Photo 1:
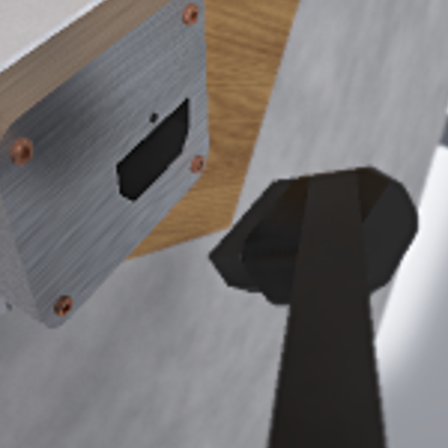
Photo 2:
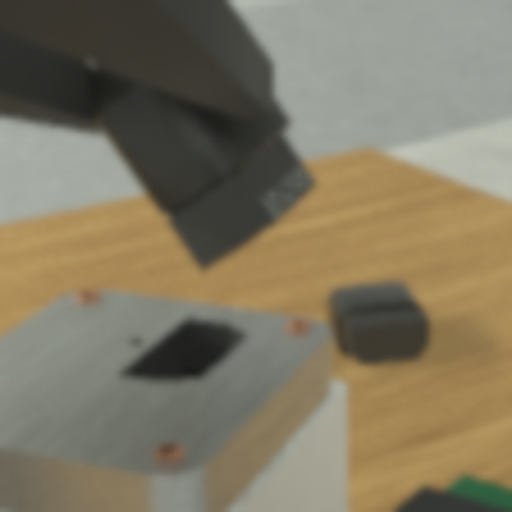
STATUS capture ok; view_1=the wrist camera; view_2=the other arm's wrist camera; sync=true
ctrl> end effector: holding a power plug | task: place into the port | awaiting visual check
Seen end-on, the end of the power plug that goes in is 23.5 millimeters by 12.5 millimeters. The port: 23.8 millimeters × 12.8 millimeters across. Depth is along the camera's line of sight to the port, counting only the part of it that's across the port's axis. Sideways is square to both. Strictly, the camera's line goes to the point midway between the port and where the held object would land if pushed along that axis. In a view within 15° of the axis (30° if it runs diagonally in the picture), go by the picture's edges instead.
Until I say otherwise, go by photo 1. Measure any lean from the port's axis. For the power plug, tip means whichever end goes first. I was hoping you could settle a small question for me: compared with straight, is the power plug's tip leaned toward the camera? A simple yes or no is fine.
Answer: No
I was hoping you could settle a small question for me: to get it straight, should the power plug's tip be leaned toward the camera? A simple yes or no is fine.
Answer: Yes
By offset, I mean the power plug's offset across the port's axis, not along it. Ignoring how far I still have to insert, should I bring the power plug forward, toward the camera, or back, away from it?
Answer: I should bring it forward.
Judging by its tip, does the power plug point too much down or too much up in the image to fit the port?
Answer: down
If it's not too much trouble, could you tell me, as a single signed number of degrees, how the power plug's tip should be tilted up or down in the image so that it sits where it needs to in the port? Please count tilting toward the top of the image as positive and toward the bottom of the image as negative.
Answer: +19°
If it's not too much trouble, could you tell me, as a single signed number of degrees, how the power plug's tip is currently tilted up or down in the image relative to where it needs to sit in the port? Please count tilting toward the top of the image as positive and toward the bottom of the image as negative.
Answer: -19°
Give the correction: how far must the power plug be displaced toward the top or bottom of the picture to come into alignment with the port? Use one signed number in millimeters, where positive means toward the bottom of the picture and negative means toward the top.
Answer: -8.0 mm
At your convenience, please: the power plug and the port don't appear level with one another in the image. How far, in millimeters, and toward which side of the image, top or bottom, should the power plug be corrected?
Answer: Toward the top, 8.0 mm
